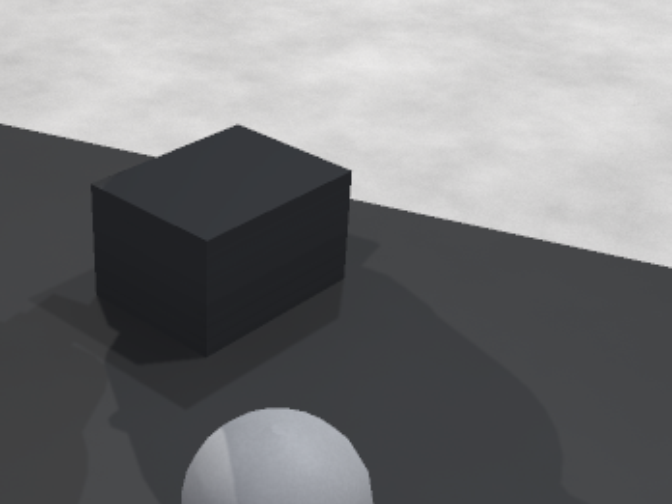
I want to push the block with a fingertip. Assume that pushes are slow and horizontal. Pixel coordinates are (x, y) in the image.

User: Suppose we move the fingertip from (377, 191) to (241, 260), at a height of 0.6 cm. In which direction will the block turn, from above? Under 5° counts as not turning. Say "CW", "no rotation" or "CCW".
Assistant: no rotation

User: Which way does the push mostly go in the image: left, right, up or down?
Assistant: left
